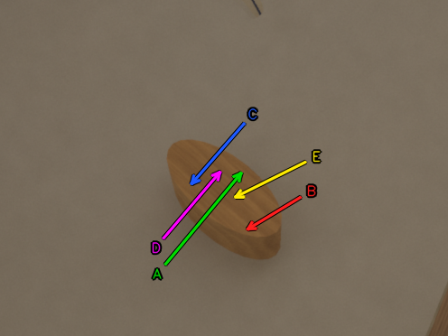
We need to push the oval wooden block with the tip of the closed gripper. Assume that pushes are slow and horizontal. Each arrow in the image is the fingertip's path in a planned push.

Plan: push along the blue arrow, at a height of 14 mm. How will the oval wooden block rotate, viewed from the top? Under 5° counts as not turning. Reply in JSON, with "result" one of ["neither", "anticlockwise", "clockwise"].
{"result": "anticlockwise"}
